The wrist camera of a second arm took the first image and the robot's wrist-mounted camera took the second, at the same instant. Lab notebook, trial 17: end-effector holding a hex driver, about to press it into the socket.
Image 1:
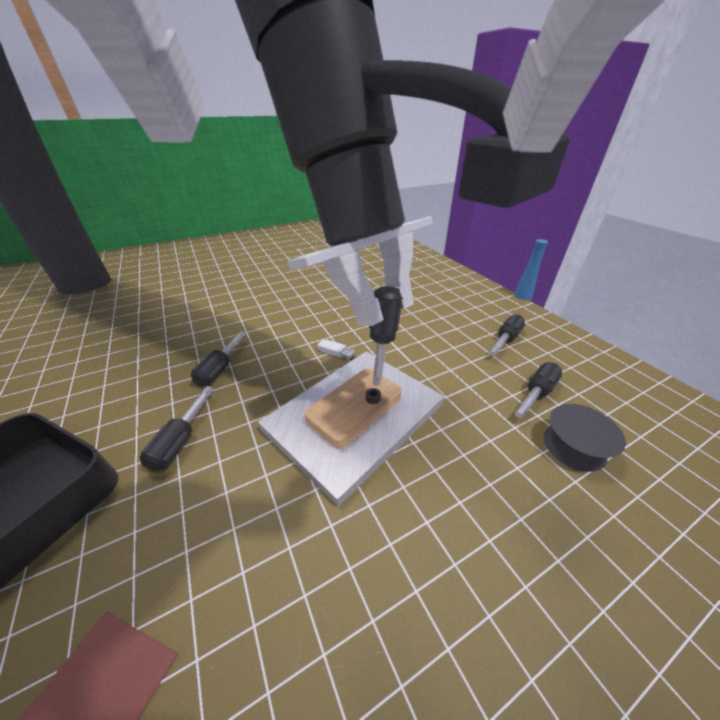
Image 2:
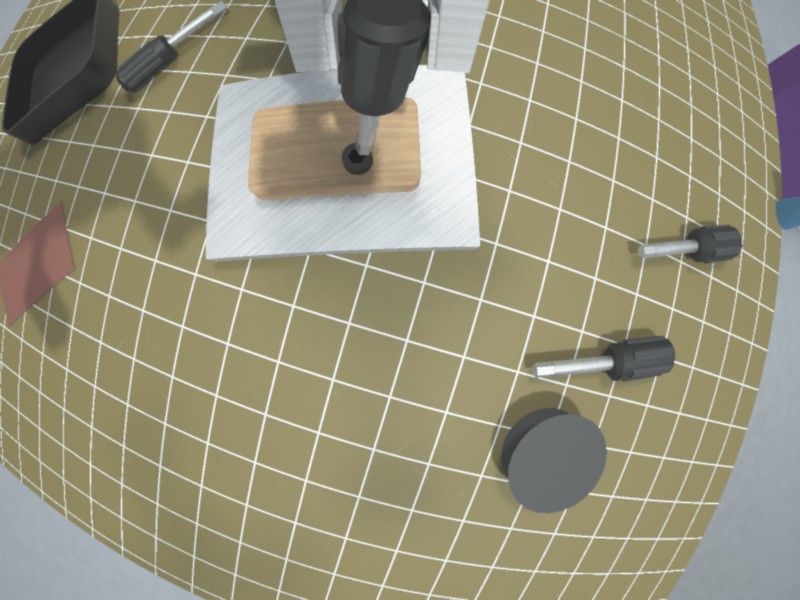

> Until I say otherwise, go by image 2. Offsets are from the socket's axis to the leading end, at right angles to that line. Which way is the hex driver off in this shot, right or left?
It's off to the right.
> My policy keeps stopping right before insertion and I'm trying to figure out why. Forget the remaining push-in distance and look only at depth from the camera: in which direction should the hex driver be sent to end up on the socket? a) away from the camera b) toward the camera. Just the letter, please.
a
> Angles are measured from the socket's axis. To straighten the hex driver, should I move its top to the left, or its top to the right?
Top to the left
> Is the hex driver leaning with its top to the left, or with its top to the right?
Top to the right
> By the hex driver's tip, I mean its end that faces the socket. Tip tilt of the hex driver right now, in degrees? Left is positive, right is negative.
+8°
